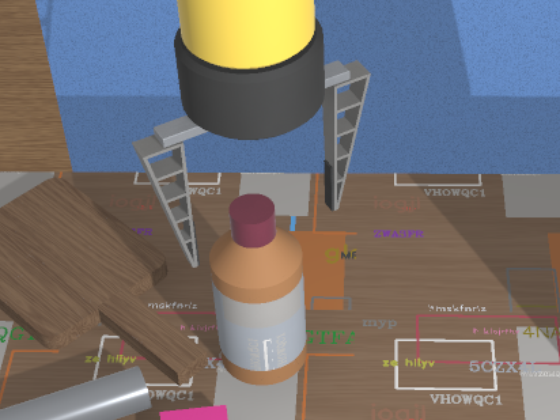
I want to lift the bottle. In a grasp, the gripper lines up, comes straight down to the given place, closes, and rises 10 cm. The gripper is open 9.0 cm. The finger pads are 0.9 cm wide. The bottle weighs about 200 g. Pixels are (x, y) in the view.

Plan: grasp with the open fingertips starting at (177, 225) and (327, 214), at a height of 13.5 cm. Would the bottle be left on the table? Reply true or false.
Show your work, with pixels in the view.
Way in: clear.
Between the pads: nothing. They close 0.3 cm short of it.
Answer: true
